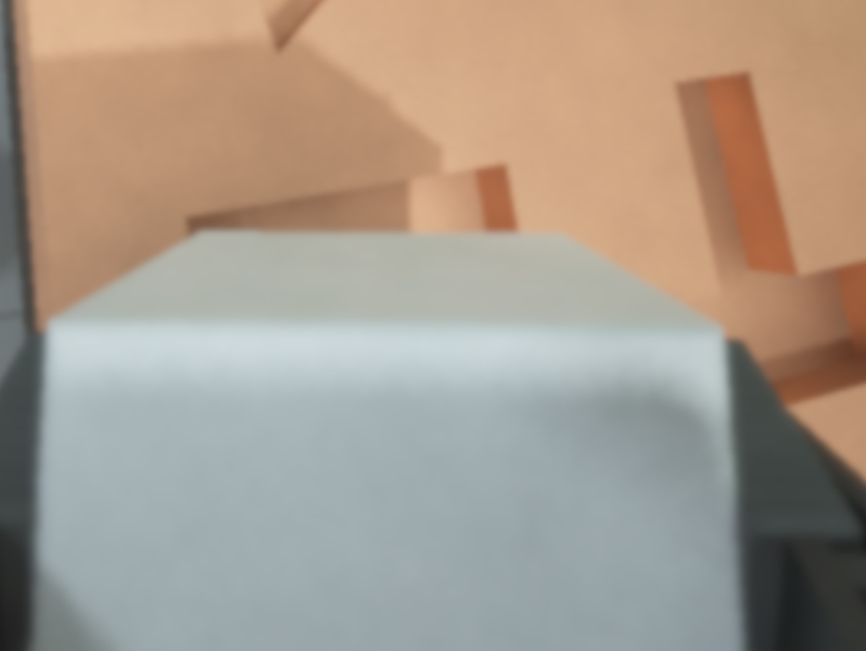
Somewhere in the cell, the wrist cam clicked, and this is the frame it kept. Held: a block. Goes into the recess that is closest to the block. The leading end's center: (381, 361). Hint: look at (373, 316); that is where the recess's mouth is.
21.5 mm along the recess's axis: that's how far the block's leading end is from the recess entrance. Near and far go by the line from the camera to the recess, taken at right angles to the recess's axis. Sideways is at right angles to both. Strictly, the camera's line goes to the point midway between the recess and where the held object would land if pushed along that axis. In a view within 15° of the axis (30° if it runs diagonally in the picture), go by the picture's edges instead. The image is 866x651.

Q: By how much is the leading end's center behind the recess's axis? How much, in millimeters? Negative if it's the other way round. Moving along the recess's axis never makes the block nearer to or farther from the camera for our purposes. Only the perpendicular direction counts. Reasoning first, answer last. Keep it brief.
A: Leading end at (381, 361), recess at (373, 316)
Gap along the axis ≈ 21.5 mm
Pushed straight in, it lands at (328, 333)
Its miss has a component of 36.3 px toward the viewer
Scale that way ≈ 7.39 px/mm
Offset = 36.3 / 7.39 = 4.9 mm
So: -4.9

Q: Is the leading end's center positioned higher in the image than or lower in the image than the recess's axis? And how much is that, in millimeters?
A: 4.3 mm lower

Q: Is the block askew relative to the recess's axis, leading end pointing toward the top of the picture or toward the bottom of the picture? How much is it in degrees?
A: 11° up

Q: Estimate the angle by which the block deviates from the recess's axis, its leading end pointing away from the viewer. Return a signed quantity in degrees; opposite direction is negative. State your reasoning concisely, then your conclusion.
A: Leading end at (381, 361)
30 mm back along its center line: (382, 459)
If it were straight, that would be at (504, 427)
The difference has a component of 96.9 px toward the viewer
At about 12.21 px/mm, that's 96.9 / 12.21 = 7.9 mm
Its back end leans asin(7.9 / 30) = 15° that way, so its leading end points away from the viewer
So: 15

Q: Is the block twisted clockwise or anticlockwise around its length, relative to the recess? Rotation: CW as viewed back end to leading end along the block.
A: clockwise

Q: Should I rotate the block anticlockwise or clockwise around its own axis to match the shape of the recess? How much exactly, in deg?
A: 8° anticlockwise
